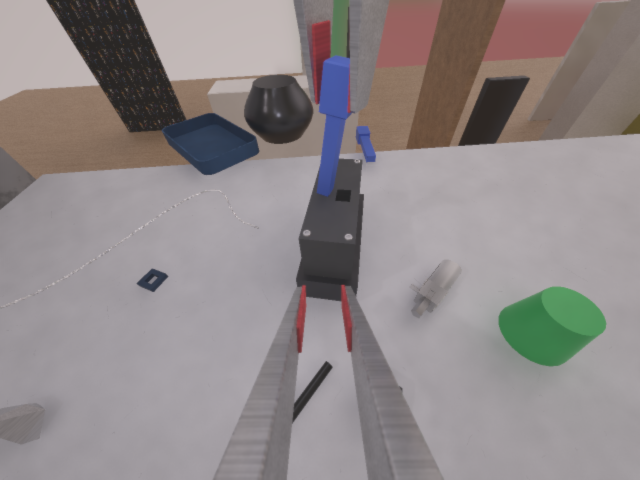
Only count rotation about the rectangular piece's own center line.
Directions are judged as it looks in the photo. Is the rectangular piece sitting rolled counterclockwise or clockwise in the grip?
Counterclockwise
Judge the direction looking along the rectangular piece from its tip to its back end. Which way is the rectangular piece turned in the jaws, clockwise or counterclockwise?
Clockwise
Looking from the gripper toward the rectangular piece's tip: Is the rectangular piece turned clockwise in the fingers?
No
